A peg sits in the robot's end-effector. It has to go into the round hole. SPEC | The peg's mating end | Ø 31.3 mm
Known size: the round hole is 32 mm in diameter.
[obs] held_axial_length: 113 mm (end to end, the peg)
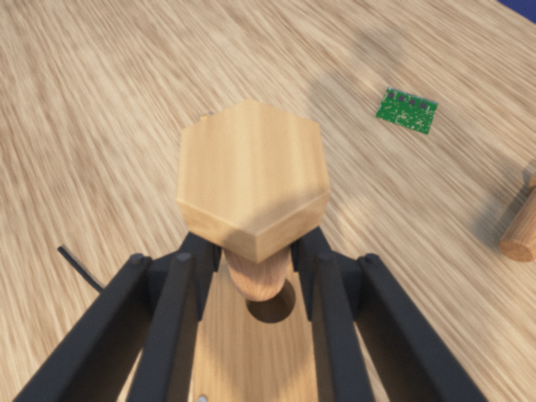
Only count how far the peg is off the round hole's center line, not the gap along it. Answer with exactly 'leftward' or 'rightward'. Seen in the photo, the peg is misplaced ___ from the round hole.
leftward
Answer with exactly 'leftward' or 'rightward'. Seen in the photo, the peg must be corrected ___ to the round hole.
rightward
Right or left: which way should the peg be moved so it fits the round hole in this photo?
right
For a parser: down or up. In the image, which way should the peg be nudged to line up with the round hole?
down
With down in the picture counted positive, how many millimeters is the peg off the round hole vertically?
-7.8 mm
